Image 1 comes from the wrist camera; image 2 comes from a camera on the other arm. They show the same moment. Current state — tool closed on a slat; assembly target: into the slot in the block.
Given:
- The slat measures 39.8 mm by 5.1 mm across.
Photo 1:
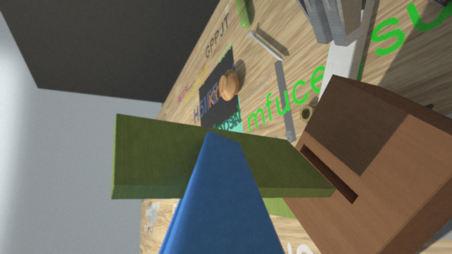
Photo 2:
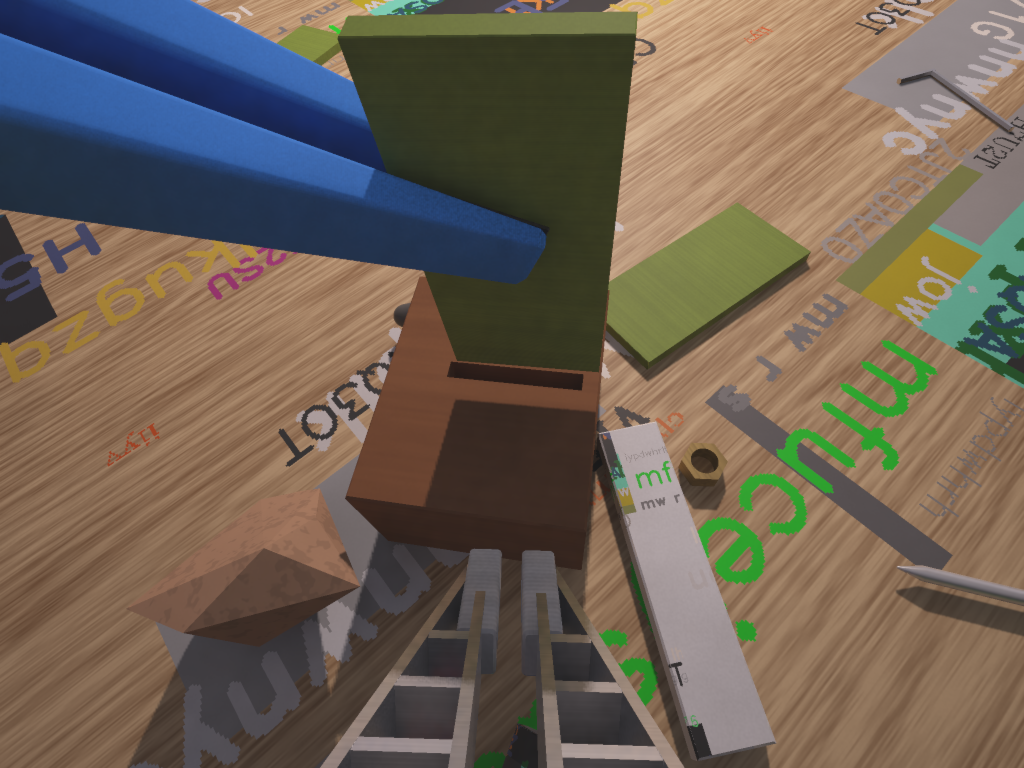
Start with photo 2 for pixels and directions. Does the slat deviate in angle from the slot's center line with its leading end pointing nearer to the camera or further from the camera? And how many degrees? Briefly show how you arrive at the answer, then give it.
If it were straight, the slat would be seen about 34° from end-on
It's seen about 30° from end-on
Its tail end leans 34 - 30 = 4° nearer to the camera, so its leading end points further from the camera
So: further, 4°
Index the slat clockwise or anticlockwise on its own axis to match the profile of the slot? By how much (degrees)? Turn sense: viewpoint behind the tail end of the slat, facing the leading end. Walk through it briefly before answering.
Across its leading end, its midline runs from (458, 353) to (599, 364)
Matched to the slot, that would run from (458, 352) to (599, 365)
So it's rolled about 1° anticlockwise
So: clockwise, 1°
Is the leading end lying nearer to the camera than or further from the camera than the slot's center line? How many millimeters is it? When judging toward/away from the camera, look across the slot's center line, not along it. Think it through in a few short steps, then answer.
Photo 2: leading end at (527, 358), slot at (514, 375)
Photo 1: leading end at (306, 164), slot at (325, 170)
Let g be the gap along the axis, d the offset away from photo 2's camera, and s the offset to the right in photo 2
s ≈ 4.4 mm
In photo 2 it looks 4.1 mm out along the axis: 0.54 g + 0.84 d - 0.02 s = 4.1
In photo 1 it looks -2.9 mm across the axis (down is positive): 0.89 d - 0.45 s = -2.9
Solving: g = 9.4 mm, d = -1.0 mm
So: nearer, 1.0 mm
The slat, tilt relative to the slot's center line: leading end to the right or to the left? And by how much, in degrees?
right, 1°
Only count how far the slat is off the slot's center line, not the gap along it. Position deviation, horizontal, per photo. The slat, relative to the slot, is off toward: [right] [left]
Right
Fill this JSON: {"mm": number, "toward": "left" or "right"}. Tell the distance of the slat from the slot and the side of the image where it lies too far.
{"mm": 4.4, "toward": "right"}
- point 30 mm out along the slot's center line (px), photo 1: (279, 171)
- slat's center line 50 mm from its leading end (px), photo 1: (220, 157)
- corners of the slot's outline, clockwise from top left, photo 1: (303, 143), (358, 195), (352, 204), (299, 151)
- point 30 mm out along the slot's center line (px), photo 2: (505, 311)
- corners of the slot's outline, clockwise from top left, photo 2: (450, 361), (583, 374), (581, 390), (446, 377)
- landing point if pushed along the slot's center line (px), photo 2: (529, 376)
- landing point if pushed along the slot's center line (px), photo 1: (319, 164)
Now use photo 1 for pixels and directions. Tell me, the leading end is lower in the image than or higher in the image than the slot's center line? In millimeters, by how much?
higher, 2.9 mm
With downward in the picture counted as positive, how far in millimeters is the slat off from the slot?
-2.9 mm
